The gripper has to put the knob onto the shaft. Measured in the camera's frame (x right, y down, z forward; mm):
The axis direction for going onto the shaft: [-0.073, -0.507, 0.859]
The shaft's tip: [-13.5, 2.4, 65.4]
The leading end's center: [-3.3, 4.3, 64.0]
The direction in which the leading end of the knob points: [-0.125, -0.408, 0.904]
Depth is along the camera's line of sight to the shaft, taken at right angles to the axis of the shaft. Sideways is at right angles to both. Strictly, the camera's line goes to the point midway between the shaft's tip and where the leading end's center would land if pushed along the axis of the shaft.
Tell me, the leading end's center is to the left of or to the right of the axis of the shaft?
right
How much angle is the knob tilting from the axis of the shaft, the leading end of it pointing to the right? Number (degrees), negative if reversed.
-2
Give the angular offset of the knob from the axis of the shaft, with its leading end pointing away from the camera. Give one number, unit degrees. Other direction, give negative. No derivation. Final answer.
7
